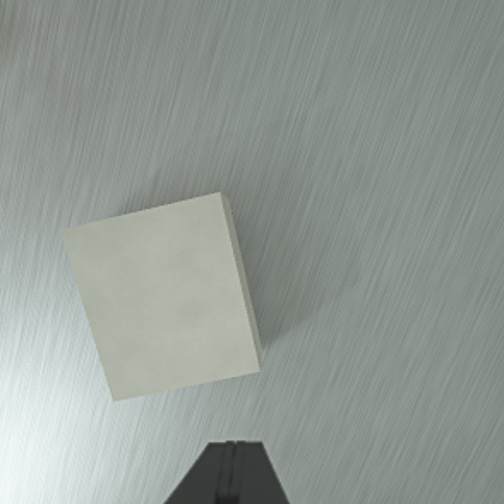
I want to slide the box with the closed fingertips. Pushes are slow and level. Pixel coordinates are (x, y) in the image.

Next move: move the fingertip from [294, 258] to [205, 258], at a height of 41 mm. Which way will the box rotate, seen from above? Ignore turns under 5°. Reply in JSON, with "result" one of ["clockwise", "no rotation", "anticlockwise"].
{"result": "anticlockwise"}
